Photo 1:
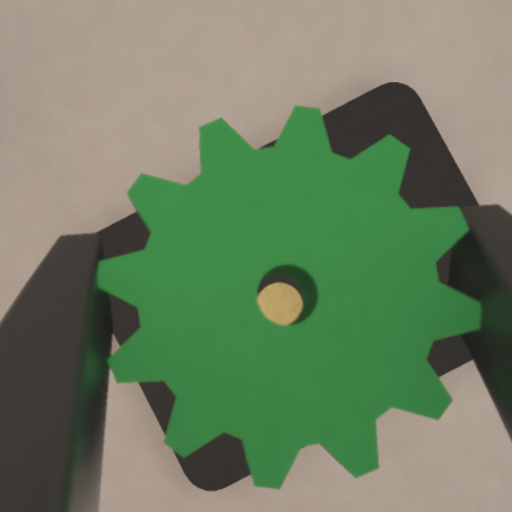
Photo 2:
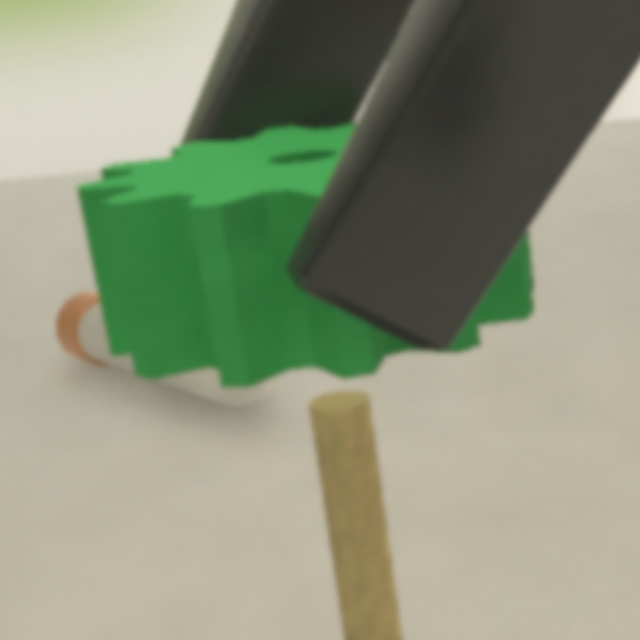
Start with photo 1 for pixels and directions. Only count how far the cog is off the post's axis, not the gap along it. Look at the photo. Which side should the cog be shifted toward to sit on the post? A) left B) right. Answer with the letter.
B
